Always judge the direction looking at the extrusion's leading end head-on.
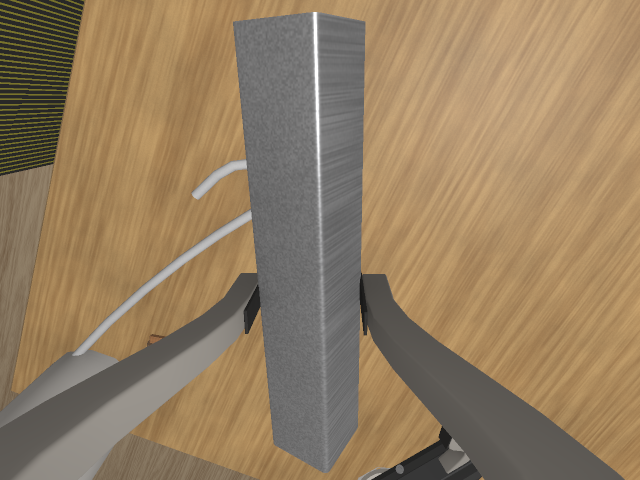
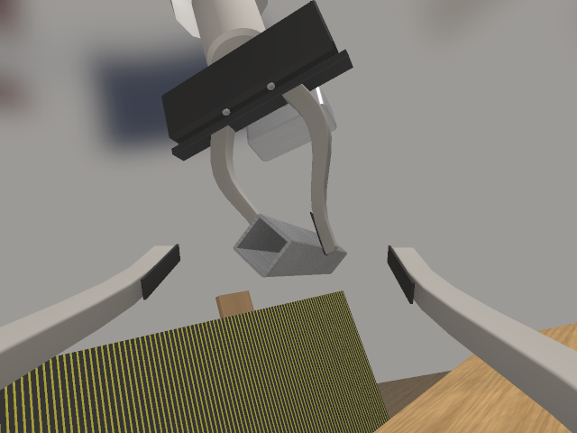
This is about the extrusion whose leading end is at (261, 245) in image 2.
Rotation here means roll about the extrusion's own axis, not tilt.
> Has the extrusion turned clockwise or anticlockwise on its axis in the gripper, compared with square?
anticlockwise
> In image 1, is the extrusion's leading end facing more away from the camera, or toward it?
away
